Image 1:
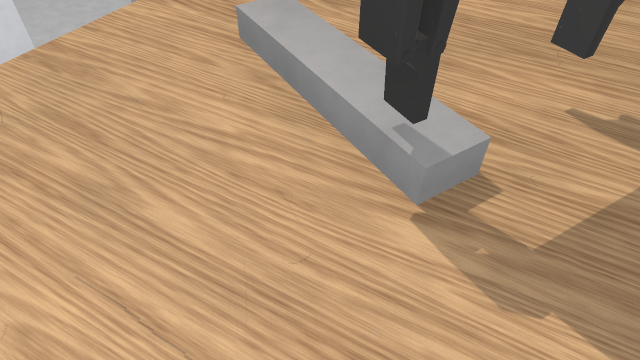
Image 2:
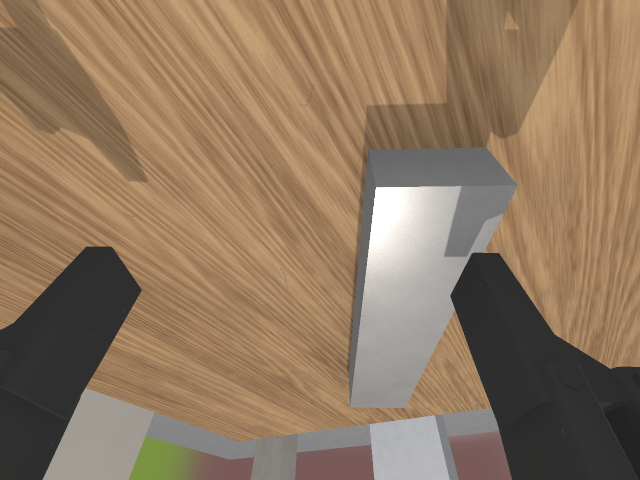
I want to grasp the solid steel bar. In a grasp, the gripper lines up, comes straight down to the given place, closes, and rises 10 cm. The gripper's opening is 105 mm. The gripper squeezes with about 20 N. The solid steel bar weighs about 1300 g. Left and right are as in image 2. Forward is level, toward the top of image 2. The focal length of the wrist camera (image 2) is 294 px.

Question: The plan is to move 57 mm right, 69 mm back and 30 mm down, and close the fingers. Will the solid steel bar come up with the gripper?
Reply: Yes.

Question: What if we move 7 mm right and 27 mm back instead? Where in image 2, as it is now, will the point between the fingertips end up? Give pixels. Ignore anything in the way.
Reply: (314, 320)

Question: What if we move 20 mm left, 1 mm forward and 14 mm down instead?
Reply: (239, 239)
